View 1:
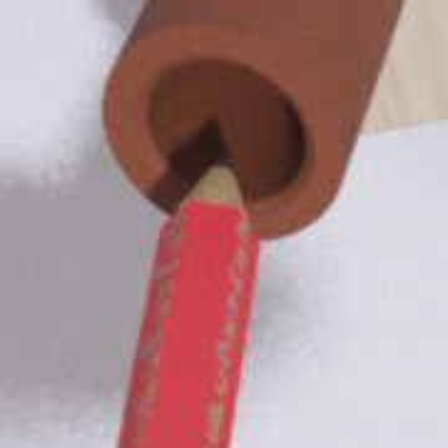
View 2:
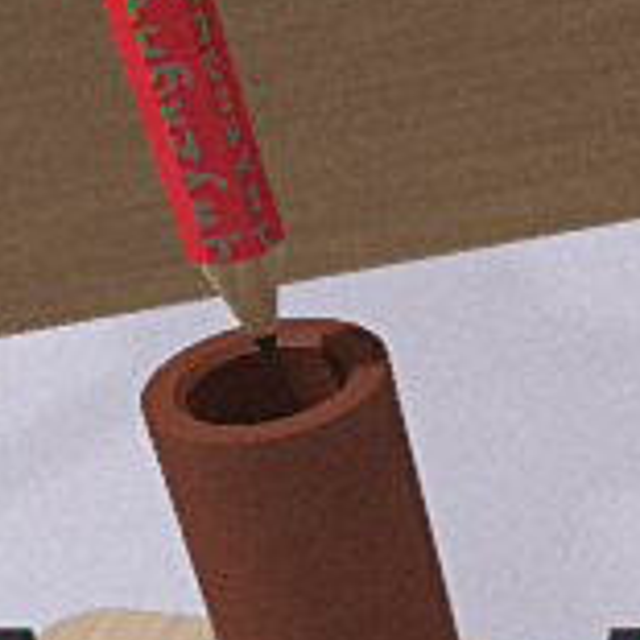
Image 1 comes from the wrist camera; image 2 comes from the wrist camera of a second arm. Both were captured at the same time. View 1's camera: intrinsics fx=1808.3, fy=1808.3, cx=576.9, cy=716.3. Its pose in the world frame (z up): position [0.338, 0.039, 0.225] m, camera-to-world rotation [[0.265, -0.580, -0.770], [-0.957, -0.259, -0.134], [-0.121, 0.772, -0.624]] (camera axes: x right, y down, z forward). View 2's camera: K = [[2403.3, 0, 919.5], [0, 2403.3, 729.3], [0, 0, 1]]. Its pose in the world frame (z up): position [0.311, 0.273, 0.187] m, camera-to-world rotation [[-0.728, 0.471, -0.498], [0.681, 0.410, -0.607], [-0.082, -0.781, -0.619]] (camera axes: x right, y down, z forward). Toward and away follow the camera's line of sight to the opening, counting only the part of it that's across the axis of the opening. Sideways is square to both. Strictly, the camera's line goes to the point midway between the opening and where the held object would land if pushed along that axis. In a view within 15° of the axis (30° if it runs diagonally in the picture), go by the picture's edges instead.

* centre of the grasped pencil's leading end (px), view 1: (224, 160)
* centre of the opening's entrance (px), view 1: (224, 139)
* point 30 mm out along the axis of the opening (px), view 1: (144, 326)
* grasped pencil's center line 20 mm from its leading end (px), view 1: (200, 293)
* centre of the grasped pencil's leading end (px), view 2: (271, 358)
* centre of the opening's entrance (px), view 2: (265, 377)
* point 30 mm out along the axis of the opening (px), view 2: (185, 99)
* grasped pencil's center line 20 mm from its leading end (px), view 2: (212, 169)
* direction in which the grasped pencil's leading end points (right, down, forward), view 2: [0.15, 0.84, 0.52]
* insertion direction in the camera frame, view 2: [0.08, 0.78, 0.62]
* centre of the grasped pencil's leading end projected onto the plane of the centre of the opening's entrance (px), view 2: (275, 370)
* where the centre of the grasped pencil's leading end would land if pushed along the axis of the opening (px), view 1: (227, 152)
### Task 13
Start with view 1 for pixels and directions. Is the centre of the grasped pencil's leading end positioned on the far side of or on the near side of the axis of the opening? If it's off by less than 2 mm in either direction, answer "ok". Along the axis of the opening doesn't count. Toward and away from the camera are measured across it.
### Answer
ok
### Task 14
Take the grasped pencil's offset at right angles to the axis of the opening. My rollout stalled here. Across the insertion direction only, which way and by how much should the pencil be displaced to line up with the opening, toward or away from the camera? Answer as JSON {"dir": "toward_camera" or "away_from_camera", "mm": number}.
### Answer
{"dir": "toward_camera", "mm": 1}
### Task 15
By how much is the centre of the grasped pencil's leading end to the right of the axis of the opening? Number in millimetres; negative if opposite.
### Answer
1
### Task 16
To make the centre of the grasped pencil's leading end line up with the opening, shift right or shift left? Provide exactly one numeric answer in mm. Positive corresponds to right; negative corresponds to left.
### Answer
-1
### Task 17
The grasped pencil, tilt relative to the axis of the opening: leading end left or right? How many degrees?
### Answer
left, 8°
